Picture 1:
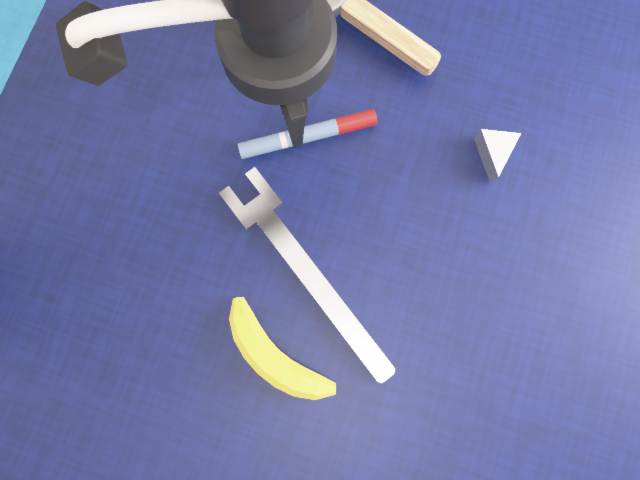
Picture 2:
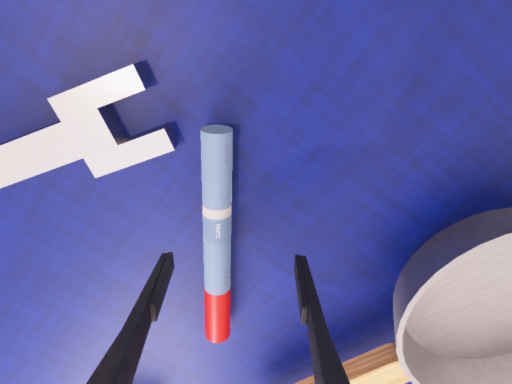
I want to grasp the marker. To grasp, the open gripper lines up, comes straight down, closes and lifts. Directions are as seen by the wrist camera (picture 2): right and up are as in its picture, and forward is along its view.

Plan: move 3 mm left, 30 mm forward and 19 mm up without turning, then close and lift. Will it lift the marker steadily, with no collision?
Yes

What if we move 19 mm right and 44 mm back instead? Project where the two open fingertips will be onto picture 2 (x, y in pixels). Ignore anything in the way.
(198, 281) and (358, 284)

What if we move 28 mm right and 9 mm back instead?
(229, 262) and (356, 265)
